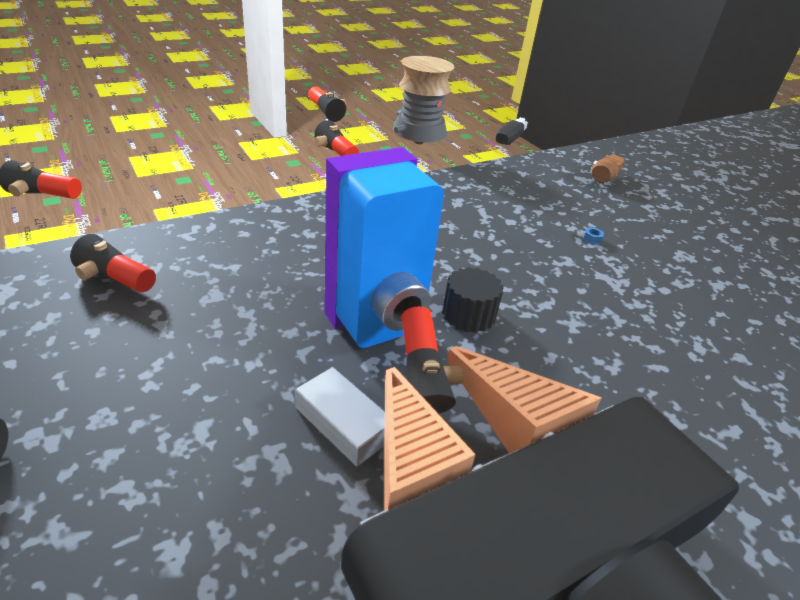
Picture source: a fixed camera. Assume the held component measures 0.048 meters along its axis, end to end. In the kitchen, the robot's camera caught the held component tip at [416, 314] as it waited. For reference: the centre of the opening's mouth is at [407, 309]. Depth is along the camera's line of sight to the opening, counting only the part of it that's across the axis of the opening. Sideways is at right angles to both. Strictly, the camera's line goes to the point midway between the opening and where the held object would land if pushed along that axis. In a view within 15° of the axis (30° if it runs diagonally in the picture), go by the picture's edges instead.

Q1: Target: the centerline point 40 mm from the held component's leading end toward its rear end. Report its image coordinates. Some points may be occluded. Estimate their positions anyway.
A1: [427, 388]
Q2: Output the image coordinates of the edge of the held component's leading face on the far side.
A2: [421, 320]
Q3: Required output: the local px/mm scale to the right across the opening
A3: 2.0
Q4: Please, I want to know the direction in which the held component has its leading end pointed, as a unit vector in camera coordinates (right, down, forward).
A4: [-0.12, -0.83, 0.55]
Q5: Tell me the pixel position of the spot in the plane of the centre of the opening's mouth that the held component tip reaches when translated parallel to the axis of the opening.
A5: [410, 308]
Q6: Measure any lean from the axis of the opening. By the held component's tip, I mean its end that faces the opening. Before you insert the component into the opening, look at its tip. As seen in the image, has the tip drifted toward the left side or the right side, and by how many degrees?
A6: The right side, 26.4 degrees
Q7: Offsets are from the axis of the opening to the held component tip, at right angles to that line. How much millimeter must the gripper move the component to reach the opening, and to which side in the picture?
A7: 1.6 mm to the left
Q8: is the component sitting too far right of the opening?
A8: yes
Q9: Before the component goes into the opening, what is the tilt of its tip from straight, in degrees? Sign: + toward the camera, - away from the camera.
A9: +2.7°
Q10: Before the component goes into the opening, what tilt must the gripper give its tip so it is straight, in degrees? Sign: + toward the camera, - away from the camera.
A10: -2.7°
